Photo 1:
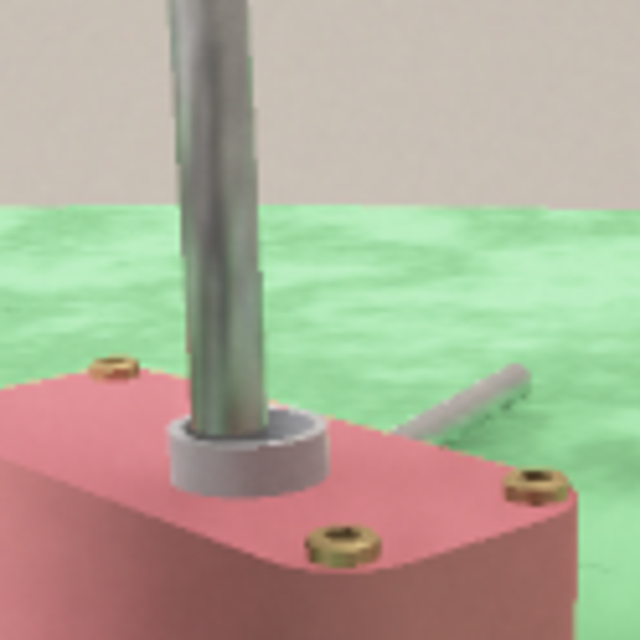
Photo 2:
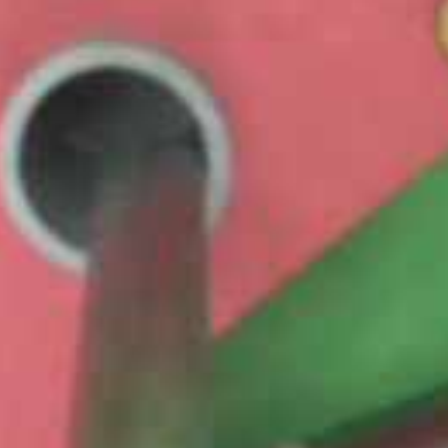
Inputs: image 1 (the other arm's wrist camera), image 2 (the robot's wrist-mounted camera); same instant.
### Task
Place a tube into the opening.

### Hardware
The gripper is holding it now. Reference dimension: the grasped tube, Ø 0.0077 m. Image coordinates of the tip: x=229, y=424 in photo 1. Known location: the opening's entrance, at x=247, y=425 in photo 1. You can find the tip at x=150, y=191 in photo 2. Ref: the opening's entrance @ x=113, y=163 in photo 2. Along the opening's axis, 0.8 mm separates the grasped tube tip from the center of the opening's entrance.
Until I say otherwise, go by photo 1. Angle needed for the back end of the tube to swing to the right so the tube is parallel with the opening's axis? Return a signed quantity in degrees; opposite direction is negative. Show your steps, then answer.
Tip at x=229, y=424
30 mm back along its center line: x=214, y=125
If it were straight, that would be at x=214, y=125
The difference has a component of 0.1 px to the right
At about 10.44 px/mm, that's 0.1 / 10.44 = 0.0 mm
Its back end leans asin(0.0 / 30) = 0° that way
So: 0
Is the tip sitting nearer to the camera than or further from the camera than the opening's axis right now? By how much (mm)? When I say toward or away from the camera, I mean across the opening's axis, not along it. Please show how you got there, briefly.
Photo 1: tip at x=229, y=424, opening at x=247, y=425
Photo 2: tip at x=150, y=191, opening at x=113, y=163
Let g be the gap along the axis, d the offset away from photo 1's camera, and s the offset to the right in photo 1
s ≈ -1.8 mm
In photo 1 it looks 0.1 mm out along the axis: 0.97 g + 0.26 d = 0.1
In photo 2 it looks 2.8 mm across the axis (right is positive): -0.99 d - 0.16 s = 2.8
Solving: g = 0.8 mm, d = -2.5 mm
So: Nearer, 2.5 mm
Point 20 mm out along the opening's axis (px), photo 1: x=238, y=230
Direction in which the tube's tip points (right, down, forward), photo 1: [0.06, 0.96, 0.28]
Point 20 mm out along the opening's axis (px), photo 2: x=106, y=236
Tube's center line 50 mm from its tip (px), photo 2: x=140, y=409
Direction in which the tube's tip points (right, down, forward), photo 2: [-0.06, -0.45, 0.89]
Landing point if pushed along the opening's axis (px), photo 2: x=150, y=188
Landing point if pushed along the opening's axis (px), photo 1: x=230, y=432
